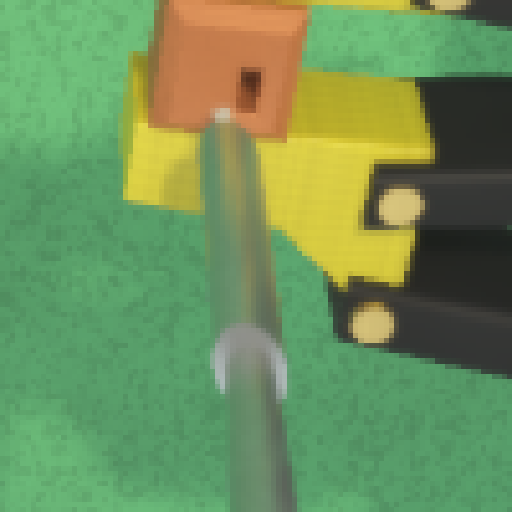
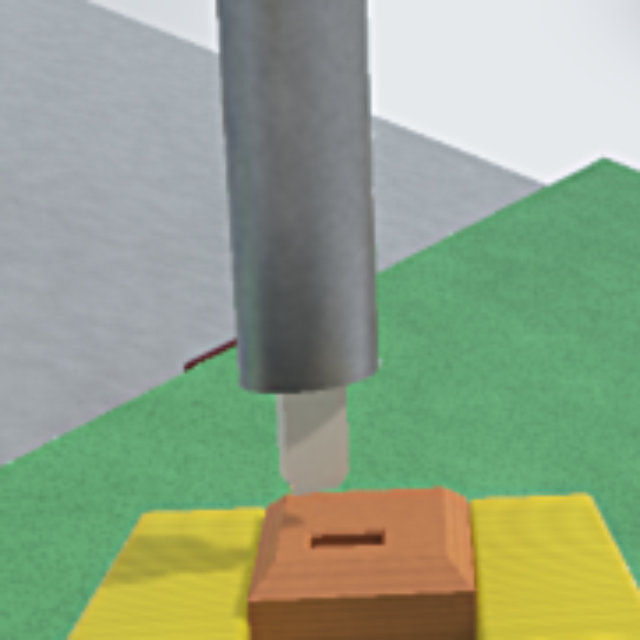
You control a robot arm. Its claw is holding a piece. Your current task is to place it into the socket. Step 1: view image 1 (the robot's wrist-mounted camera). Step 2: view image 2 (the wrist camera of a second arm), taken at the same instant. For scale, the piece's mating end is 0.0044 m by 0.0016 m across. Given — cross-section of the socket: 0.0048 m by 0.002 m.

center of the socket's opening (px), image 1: (248,92)
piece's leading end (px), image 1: (226,121)
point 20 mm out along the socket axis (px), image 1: (259,196)
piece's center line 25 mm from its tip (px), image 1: (239,255)
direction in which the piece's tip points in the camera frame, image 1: [0.02, -0.56, 0.83]
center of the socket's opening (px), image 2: (345,537)
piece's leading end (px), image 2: (315,488)
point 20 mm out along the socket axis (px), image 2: (330,255)
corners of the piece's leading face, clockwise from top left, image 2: (291,489), (333,481), (339,487), (296,496)
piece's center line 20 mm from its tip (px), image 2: (302,206)
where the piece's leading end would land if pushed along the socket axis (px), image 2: (317,525)
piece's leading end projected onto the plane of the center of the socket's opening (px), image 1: (225,107)
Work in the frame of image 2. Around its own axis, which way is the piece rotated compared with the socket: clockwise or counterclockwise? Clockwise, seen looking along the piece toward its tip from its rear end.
counterclockwise
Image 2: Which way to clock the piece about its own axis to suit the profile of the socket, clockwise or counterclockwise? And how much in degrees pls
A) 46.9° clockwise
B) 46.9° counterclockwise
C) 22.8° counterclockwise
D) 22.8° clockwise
D
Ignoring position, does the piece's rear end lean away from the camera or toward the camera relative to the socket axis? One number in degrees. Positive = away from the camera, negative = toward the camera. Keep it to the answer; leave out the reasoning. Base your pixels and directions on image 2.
-0.2
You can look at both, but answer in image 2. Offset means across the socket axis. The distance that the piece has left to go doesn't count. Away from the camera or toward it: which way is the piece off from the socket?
away
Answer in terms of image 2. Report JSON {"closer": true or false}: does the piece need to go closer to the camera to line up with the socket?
{"closer": true}
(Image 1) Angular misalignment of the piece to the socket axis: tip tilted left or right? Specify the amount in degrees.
0.3° left
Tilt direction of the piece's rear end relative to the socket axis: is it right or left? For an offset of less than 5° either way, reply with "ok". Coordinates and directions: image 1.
ok
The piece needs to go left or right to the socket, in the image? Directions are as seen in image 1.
Right
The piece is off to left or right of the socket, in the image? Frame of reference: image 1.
Left
